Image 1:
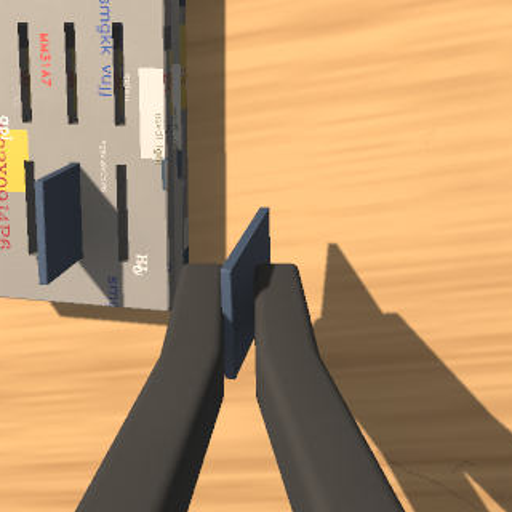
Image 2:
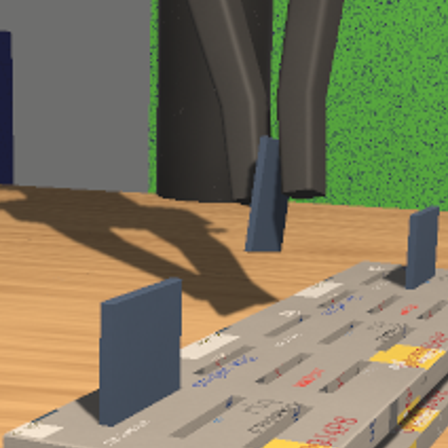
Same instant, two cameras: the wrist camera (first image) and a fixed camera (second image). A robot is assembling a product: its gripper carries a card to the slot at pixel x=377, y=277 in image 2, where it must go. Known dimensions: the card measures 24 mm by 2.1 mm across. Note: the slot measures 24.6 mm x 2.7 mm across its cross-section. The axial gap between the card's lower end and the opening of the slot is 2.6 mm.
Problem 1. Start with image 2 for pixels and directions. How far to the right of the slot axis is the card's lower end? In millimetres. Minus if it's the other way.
-31.9
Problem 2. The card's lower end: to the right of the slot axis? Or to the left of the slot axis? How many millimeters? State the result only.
Left, 31.9 mm
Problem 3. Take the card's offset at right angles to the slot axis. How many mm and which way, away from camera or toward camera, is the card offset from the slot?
18.3 mm away from the camera.
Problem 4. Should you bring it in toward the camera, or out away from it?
In toward the camera
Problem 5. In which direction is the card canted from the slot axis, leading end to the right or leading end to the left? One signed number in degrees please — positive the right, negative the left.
-6
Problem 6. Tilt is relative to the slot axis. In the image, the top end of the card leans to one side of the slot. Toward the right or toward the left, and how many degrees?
Toward the right, 6°
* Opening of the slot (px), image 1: (122, 213)
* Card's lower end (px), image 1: (266, 254)
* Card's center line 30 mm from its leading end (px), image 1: (230, 320)
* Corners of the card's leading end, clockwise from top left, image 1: (260, 206), (269, 207), (271, 301), (263, 300)
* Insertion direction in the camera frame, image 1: [0.21, -0.16, 0.97]
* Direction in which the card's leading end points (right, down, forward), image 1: [0.27, -0.28, 0.92]
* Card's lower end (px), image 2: (263, 251)
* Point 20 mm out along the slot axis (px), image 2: (381, 203)
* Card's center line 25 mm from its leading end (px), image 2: (275, 164)
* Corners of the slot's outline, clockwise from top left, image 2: (358, 284), (384, 270), (394, 271), (368, 285)
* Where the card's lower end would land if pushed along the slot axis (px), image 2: (263, 260)
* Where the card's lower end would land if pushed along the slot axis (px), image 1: (268, 251)
